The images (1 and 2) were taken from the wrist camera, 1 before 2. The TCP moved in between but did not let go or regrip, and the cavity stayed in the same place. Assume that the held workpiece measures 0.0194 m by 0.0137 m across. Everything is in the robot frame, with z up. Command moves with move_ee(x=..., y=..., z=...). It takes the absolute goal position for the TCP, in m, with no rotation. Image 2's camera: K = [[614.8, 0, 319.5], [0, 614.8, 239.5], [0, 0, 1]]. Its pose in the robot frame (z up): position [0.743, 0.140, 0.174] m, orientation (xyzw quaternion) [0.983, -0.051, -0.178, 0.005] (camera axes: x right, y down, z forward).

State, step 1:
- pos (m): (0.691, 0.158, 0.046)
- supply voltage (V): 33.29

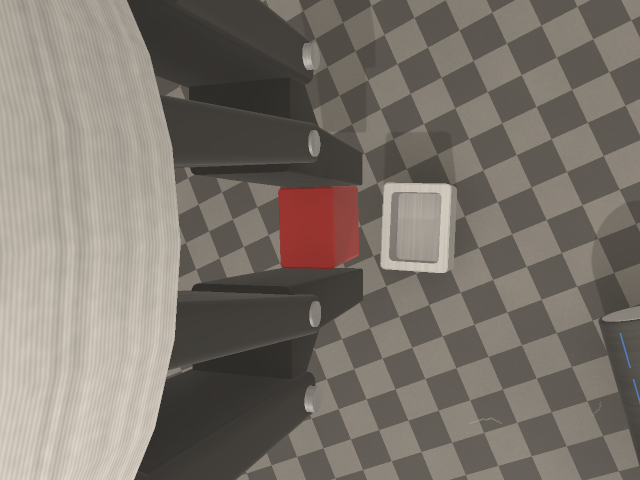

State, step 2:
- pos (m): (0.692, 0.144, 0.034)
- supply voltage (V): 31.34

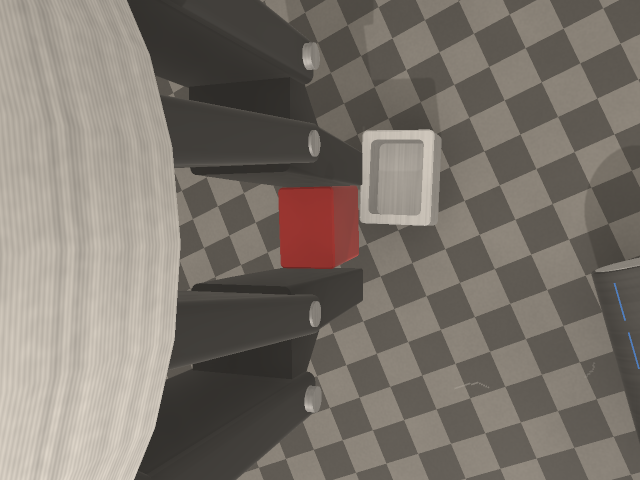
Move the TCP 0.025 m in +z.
move_ee(x=0.692, y=0.144, z=0.059)

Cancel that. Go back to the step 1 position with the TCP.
move_ee(x=0.691, y=0.158, z=0.046)
